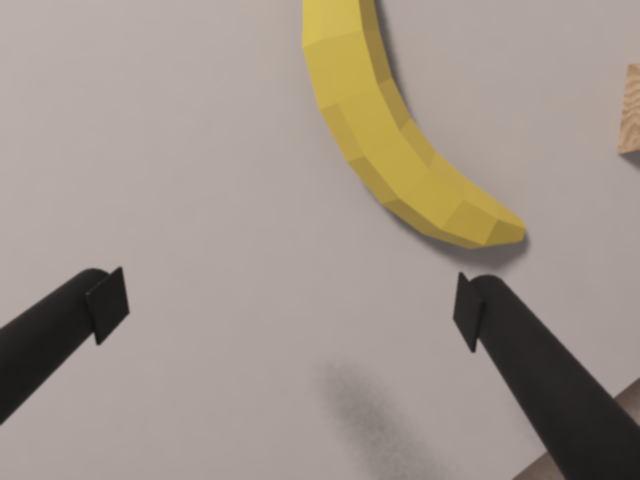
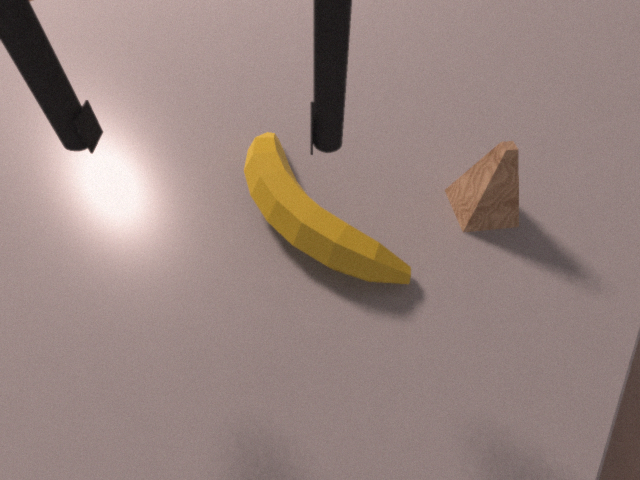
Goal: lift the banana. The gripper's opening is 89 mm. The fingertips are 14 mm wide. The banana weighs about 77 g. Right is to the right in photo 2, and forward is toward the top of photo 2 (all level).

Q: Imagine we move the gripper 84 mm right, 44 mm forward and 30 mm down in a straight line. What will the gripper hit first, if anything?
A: Nothing
